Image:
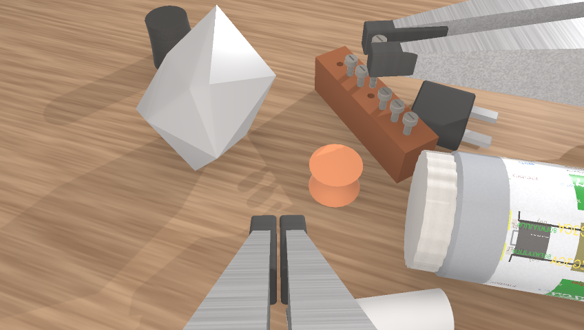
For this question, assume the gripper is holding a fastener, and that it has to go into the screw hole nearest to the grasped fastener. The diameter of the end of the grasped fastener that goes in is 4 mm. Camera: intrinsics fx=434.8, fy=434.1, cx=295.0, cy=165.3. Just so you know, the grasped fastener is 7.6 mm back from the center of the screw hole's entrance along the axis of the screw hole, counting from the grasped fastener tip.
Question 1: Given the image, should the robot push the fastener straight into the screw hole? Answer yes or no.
Yes. It's lined up and straight, so guide it straight in.

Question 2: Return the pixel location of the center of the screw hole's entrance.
[371, 95]

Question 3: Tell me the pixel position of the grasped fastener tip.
[372, 86]

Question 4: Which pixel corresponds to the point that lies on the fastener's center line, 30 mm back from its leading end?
[379, 42]

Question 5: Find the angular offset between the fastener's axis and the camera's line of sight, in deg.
48 deg

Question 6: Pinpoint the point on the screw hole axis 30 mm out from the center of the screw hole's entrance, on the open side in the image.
[377, 54]

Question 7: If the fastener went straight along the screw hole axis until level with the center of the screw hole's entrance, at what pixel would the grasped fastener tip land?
[370, 95]
